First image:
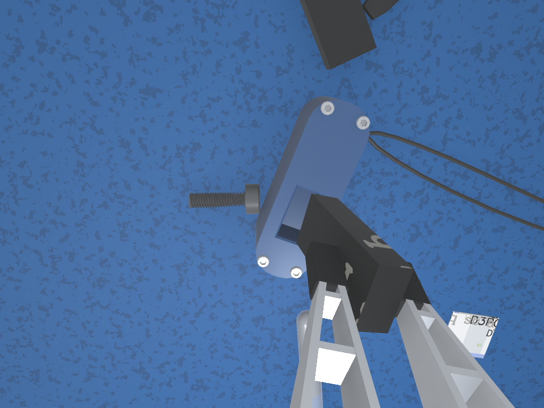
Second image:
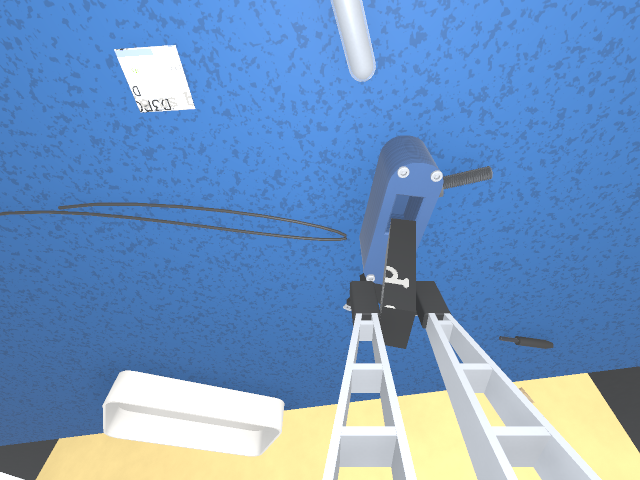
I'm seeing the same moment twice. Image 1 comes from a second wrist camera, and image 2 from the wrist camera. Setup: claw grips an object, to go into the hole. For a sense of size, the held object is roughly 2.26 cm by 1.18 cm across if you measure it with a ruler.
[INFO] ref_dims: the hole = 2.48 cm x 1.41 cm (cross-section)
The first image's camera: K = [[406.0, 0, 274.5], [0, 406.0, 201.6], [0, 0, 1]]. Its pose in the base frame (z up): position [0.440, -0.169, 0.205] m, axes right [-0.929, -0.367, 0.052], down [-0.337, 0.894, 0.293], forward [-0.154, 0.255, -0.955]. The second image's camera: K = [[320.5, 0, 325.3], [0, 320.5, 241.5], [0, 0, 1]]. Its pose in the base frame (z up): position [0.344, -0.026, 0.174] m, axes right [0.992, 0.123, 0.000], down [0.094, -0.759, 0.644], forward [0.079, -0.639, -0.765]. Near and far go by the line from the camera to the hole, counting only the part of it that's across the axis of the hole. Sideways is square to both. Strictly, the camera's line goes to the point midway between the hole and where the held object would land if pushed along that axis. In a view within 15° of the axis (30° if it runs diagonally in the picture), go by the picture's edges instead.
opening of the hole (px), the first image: (301, 217)
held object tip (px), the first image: (316, 220)
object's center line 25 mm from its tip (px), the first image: (340, 248)
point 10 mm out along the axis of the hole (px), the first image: (304, 224)
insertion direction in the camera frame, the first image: [-0.05, -0.29, 0.95]
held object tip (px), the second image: (400, 237)
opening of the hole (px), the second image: (404, 216)
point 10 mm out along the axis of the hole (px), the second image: (407, 228)
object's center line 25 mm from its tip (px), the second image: (398, 270)
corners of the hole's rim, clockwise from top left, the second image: (397, 195), (424, 198), (410, 235), (385, 233)
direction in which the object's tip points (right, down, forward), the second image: [0.21, -0.61, 0.77]
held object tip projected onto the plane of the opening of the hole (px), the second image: (395, 222)
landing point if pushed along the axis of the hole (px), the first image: (312, 210)
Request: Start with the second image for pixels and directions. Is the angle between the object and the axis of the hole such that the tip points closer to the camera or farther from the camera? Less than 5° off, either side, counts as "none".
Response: farther
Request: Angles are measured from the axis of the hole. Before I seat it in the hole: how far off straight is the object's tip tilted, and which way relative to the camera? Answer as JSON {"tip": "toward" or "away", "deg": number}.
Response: {"tip": "away", "deg": 6}
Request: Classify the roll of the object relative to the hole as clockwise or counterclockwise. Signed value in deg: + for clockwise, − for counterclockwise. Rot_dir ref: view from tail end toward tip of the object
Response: -7
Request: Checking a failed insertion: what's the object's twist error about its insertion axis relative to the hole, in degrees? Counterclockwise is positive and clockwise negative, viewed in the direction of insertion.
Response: 7°
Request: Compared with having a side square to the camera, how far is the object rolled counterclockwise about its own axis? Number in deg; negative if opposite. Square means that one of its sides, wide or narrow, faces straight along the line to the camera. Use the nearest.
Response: -6
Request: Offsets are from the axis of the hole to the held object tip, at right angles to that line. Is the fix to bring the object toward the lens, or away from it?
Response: Toward the lens, 2.3 mm.
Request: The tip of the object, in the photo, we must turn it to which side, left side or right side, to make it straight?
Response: left
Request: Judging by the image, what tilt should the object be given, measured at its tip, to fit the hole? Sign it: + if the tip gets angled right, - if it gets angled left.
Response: -11°
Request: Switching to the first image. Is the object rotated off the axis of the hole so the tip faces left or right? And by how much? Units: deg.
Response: 9° left
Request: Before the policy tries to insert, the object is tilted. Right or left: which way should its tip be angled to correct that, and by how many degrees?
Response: Right, 9 degrees
